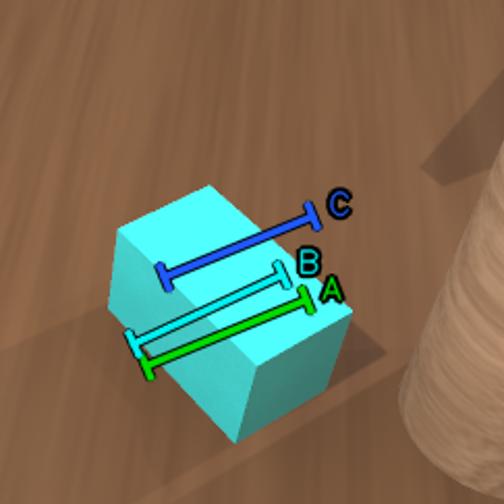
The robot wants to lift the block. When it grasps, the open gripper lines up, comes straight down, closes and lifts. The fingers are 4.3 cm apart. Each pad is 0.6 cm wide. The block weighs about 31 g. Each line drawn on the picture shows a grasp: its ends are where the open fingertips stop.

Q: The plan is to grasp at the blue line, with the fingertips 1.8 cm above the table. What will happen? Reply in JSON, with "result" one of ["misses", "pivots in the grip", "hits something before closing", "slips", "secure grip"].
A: {"result": "hits something before closing"}
